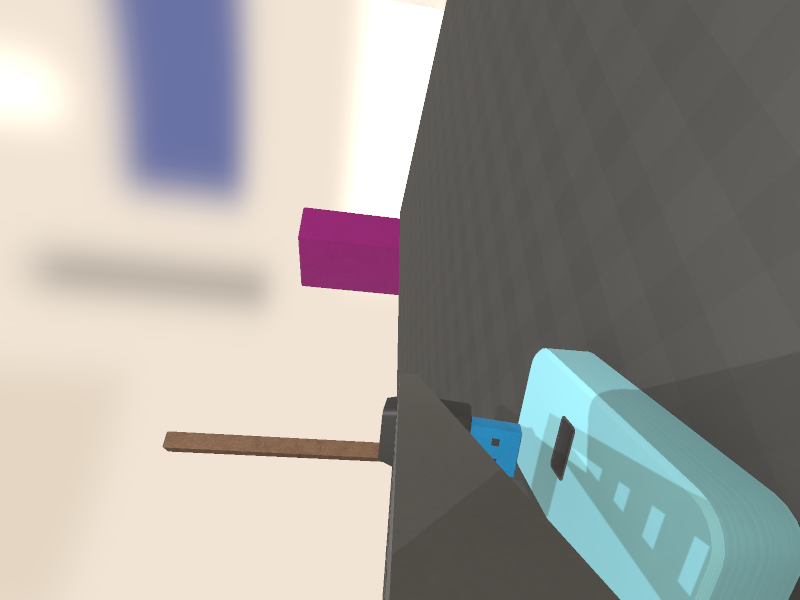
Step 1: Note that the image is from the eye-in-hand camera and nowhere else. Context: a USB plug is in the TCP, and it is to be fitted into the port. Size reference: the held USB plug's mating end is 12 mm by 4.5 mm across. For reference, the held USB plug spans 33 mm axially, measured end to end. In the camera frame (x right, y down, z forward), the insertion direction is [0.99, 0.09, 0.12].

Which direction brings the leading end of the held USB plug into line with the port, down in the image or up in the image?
Up
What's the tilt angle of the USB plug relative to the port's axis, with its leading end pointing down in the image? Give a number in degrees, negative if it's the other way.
6
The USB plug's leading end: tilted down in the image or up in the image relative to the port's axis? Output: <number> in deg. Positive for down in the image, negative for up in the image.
6
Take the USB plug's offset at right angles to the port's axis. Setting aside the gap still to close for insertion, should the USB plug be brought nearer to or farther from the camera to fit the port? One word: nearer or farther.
nearer
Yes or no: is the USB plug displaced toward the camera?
No
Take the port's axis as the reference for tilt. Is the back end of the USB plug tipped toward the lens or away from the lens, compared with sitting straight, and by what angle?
Away from the lens, 12°
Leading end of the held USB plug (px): (517, 450)
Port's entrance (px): (562, 448)
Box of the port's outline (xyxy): [551, 417, 574, 479]
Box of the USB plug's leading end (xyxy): [511, 423, 522, 478]
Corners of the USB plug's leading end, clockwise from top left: (520, 423), (522, 433), (513, 478), (511, 466)
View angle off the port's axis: 62°
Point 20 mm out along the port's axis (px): (476, 443)
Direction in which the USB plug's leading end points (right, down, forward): [0.99, 0.13, -0.11]
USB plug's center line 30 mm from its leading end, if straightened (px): (393, 444)
